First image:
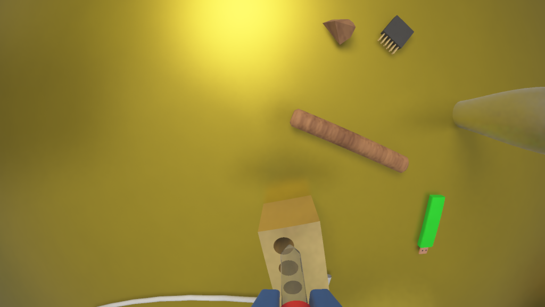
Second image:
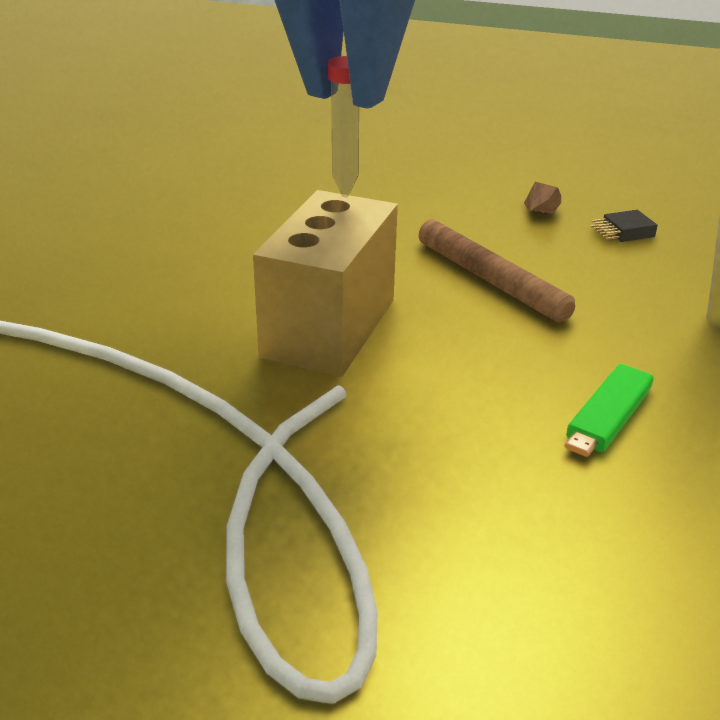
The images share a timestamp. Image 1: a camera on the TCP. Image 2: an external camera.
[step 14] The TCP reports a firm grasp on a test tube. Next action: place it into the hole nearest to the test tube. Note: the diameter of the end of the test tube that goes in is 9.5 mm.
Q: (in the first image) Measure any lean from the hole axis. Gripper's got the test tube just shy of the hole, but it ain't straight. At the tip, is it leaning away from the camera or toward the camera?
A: Toward
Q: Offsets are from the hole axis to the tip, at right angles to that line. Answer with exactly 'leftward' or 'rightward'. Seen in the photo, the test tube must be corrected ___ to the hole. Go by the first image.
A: leftward
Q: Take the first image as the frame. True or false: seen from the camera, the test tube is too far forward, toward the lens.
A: True
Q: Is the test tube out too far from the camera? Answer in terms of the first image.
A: No
